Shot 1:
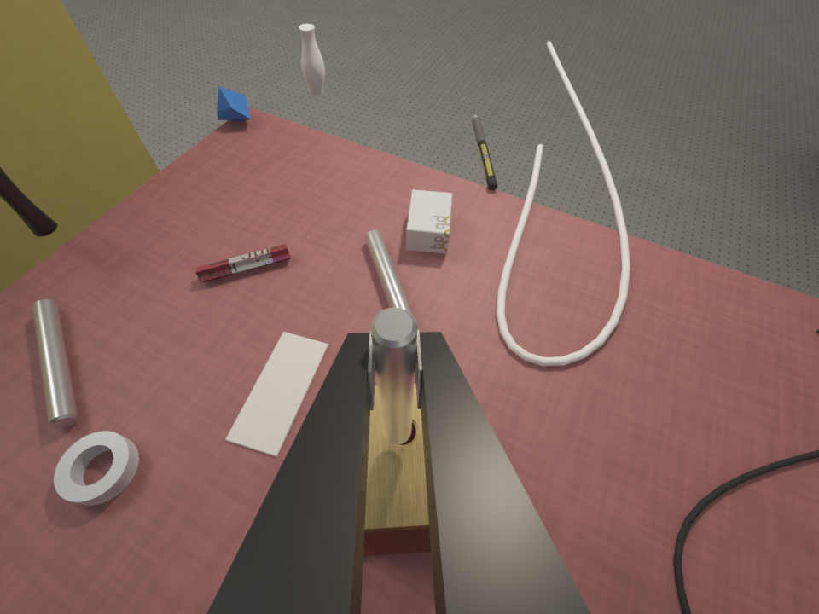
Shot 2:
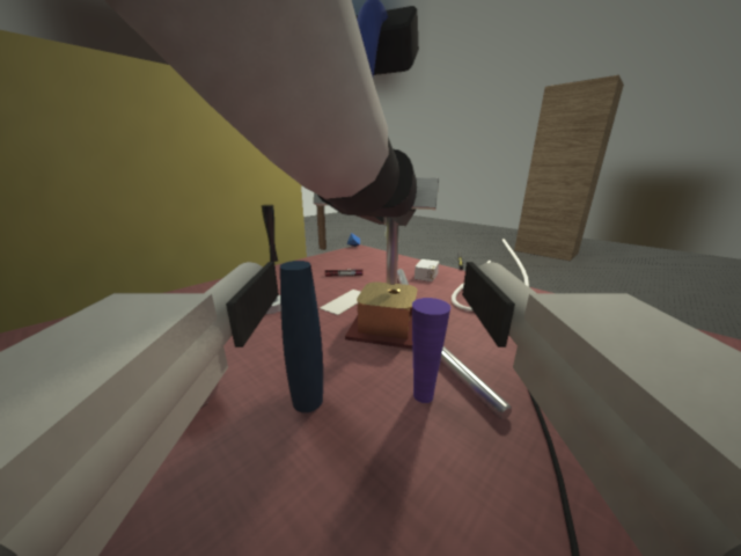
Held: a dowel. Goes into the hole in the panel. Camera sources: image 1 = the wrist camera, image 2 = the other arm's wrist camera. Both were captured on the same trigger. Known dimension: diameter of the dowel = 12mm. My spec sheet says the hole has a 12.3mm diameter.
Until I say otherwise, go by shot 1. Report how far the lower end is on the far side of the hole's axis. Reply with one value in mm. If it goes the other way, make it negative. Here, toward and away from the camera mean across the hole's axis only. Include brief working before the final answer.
Shot 1: lower end at [397, 431], hole at [402, 430]
Shot 2: lower end at [391, 283], hole at [394, 291]
Let g be the gap along the axis, d the offset away from shot 1's camera, and s the offset to the right in shot 1
s ≈ -2.3 mm
In shot 1 it looks -0.2 mm out along the axis: 0.29 g + 0.96 d + 0.02 s = -0.2
In shot 2 it looks 8.1 mm out along the axis: 0.92 g + 0.39 d - 0.08 s = 8.1
Solving: g = 9.9 mm, d = -3.2 mm
=> -3.2
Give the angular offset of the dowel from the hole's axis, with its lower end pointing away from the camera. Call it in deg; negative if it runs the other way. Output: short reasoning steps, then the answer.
If it were straight, the dowel would be seen about 17° from end-on
It's seen about 17° from end-on
Its back end leans 17 - 17 = 0°
=> 0
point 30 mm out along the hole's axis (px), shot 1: [403, 407]
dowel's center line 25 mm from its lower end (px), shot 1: [396, 410]
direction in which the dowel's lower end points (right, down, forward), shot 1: [-0.01, 0.56, 0.83]
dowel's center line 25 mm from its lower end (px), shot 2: [392, 260]
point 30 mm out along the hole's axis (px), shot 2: [395, 264]
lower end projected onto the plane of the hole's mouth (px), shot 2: [391, 292]
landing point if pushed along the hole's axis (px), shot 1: [397, 438]
